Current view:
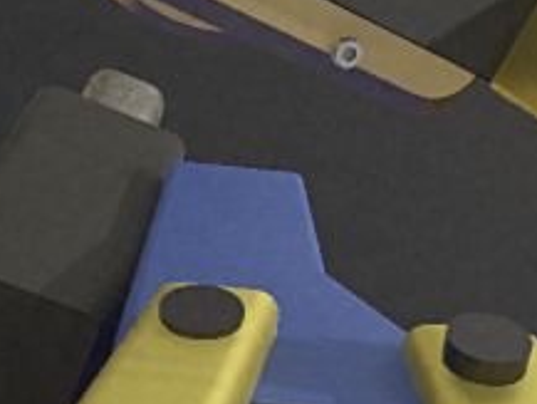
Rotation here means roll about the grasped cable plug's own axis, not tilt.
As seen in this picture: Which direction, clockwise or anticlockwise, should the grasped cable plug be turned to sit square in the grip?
anticlockwise
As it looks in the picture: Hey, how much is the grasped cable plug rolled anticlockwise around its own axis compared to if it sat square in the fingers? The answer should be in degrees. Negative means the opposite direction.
-18
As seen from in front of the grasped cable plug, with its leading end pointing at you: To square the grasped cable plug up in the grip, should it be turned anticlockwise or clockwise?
clockwise
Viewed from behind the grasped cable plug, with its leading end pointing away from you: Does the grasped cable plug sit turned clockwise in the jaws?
yes
